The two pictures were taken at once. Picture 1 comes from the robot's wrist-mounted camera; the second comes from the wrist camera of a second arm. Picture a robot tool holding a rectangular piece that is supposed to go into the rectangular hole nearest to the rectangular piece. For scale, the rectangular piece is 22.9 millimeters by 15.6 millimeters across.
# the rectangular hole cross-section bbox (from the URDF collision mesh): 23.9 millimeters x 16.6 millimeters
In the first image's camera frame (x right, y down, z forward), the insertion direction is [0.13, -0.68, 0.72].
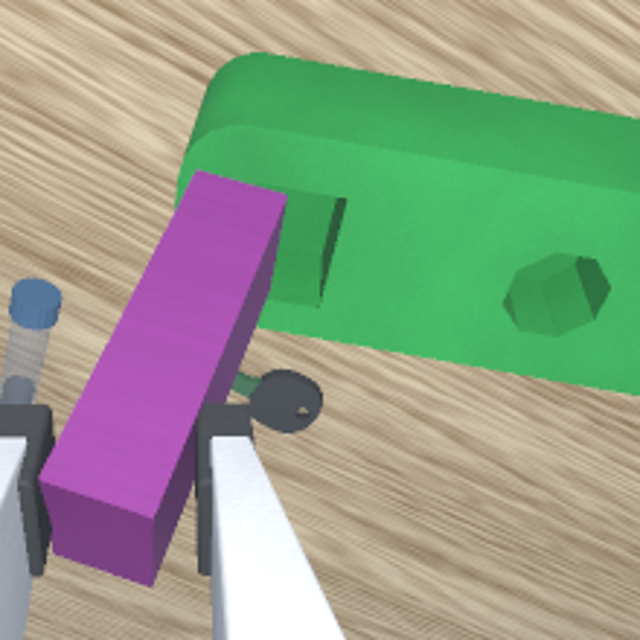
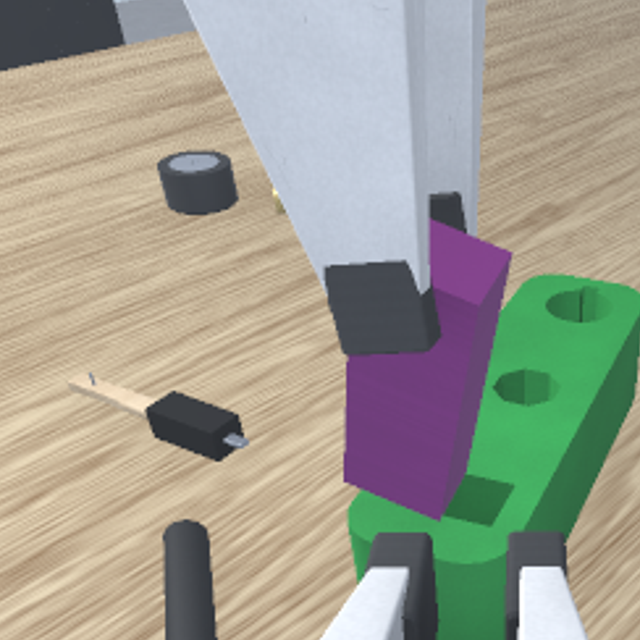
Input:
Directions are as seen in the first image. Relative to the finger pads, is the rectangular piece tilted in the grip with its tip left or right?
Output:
right
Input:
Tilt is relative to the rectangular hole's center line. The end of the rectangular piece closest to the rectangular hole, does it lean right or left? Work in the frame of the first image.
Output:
It leans right.
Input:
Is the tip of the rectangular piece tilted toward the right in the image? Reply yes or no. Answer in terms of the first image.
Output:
yes
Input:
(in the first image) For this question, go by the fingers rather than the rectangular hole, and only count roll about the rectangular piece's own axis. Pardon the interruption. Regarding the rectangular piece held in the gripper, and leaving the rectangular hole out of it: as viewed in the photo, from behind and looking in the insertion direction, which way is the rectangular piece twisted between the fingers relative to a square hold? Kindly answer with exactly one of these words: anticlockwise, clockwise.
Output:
clockwise
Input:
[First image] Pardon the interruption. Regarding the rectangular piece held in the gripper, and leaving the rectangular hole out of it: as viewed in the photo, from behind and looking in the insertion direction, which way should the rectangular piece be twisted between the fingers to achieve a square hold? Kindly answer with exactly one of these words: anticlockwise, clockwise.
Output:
anticlockwise
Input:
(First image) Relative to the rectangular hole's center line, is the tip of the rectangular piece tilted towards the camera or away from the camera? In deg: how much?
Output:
14° towards
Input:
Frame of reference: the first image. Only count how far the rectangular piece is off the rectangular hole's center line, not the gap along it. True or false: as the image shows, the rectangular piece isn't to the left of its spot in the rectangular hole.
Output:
False
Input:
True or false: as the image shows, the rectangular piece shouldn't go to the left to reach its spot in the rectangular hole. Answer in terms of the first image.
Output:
True
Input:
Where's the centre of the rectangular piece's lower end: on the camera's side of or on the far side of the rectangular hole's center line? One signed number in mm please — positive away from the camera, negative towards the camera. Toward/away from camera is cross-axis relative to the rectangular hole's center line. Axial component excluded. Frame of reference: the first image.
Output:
-8
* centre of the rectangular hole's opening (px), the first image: (289, 248)
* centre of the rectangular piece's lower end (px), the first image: (235, 233)
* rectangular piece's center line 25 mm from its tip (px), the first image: (187, 339)
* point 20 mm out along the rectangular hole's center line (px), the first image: (282, 309)
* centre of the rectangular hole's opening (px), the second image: (456, 494)
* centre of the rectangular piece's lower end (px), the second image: (406, 476)
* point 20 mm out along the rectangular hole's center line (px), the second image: (452, 424)
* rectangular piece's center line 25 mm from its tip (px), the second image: (415, 400)
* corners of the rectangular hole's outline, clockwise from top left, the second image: (424, 464), (515, 484), (491, 527), (395, 504)
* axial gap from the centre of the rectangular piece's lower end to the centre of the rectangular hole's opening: 11 mm
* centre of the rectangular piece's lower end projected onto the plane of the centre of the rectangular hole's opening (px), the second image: (410, 513)
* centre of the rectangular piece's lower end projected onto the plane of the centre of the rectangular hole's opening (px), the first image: (241, 203)
